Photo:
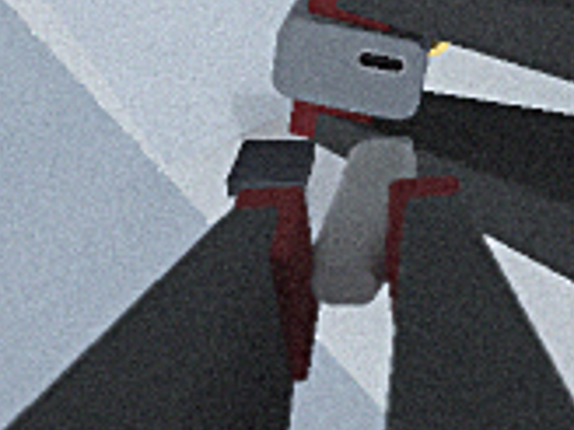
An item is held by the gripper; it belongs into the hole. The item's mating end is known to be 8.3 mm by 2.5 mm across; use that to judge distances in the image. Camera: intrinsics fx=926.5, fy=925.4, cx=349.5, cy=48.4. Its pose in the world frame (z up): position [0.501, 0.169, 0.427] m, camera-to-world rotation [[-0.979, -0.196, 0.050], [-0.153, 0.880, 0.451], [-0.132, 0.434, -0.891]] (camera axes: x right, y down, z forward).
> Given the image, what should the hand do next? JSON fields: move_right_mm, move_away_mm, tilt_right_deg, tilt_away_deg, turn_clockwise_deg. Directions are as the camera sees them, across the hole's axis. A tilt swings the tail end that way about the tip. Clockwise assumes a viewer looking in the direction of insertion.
{"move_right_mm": -4.4, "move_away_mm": -5.3, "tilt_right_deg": 3, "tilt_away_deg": 0, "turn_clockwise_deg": 16}

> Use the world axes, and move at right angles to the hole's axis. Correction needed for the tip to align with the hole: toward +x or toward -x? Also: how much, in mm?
4.4 mm +x

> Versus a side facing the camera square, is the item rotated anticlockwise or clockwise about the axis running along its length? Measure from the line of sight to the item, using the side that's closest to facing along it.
Anticlockwise

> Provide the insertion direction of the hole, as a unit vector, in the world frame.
[0.00, 0.08, -1.00]

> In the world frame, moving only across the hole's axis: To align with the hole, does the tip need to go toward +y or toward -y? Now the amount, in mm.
5.3 mm -y

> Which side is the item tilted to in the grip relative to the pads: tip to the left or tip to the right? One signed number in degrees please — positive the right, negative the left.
6

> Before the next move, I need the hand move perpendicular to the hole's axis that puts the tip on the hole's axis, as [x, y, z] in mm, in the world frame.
[4.4, -5.3, -0.4]
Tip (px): (389, 142)
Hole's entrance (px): (381, 62)
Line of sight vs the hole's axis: 23°
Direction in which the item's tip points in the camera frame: [0.18, -0.35, 0.92]
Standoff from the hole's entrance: 21.9 mm
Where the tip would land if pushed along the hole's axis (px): (398, 91)
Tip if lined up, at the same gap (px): (369, 110)
